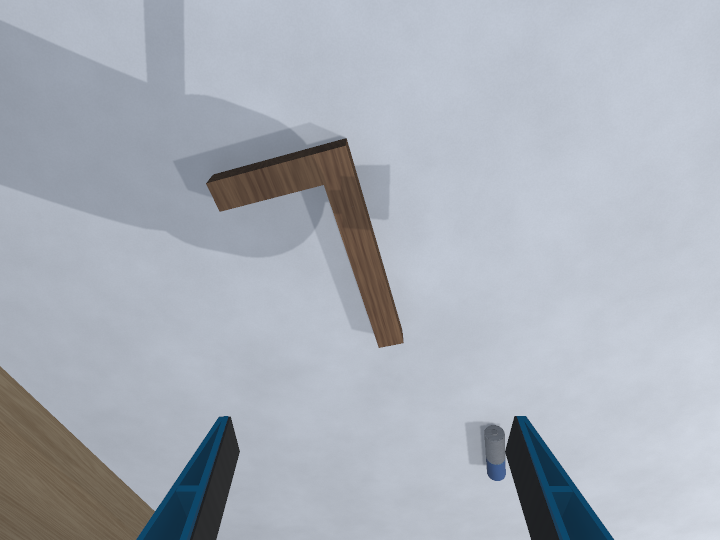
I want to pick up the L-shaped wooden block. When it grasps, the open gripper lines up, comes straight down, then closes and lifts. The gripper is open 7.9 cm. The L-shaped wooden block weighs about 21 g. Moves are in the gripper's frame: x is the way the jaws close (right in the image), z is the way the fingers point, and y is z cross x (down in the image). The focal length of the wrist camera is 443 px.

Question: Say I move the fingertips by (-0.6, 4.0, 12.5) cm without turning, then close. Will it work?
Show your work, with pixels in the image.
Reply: Open fingertips: (289, 292) and (427, 292)
Their height above the table: 0.8 cm
Way in: clear.
The fingers overlap it by 0.5 cm from their tips.
Width at the pads: 1.7 cm
Once gripped, the pads press on it head-on.
Weight: about 21 g
Center of mass: (336, 234), 4.3 cm horizontally from the middle of where it's gripped
The pads can hold that.
Answer: Yes
